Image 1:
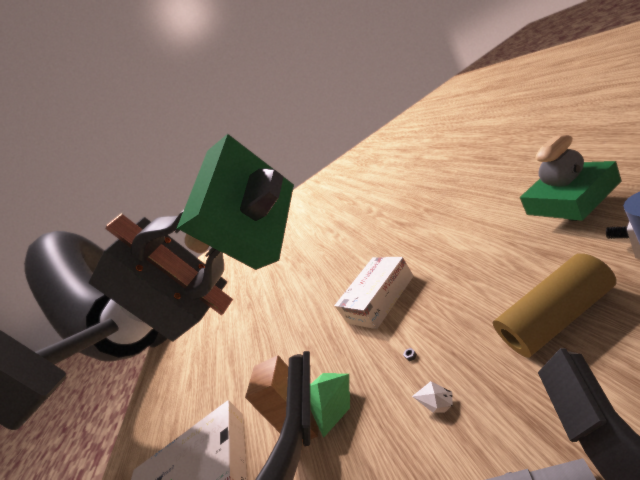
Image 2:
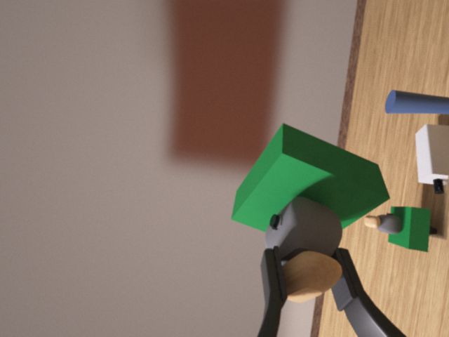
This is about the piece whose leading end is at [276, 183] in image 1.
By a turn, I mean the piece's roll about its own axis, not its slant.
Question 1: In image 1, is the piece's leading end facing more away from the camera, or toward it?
Toward
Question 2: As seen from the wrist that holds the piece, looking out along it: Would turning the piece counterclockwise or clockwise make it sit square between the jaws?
Counterclockwise
